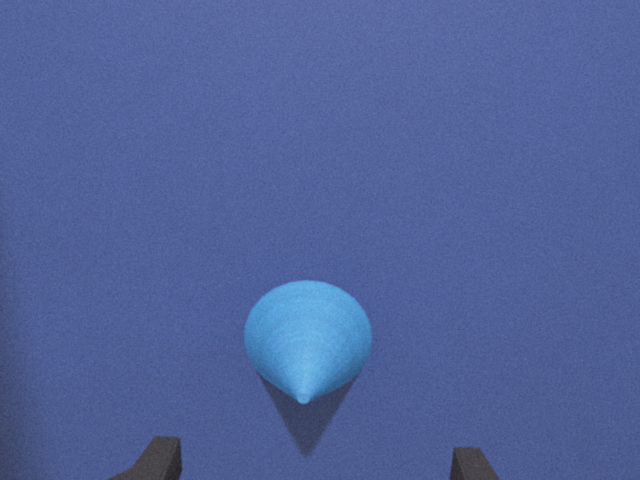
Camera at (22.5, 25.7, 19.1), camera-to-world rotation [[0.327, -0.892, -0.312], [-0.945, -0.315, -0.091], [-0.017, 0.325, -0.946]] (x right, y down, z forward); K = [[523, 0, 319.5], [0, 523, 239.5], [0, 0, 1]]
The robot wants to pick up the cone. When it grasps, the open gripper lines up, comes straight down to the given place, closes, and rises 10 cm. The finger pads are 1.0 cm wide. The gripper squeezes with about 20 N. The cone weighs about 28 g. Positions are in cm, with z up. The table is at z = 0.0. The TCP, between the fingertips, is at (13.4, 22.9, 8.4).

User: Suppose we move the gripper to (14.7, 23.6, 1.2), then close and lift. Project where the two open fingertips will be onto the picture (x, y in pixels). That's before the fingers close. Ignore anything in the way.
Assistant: (222, 286) and (405, 292)

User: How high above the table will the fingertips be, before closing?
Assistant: 1.2 cm

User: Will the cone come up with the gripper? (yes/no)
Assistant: no
